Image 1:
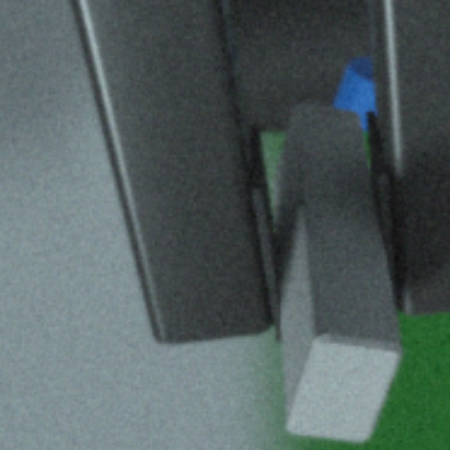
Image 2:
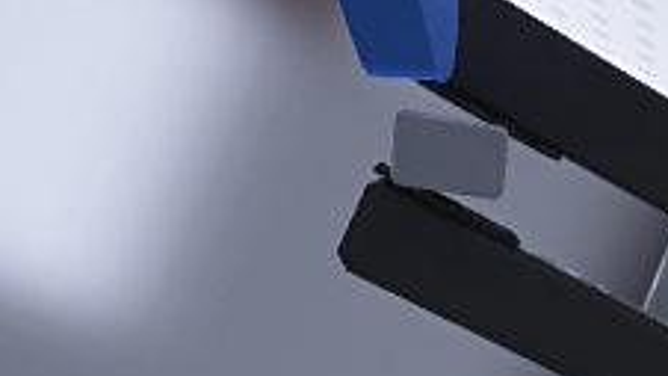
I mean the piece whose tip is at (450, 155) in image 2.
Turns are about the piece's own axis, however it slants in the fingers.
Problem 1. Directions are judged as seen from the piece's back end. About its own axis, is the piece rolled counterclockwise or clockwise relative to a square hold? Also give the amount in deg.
19.3 degrees clockwise
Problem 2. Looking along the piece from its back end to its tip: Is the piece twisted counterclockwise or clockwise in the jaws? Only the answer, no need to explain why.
clockwise
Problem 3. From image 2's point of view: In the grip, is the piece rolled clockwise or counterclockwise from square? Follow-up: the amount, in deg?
19.3 degrees counterclockwise
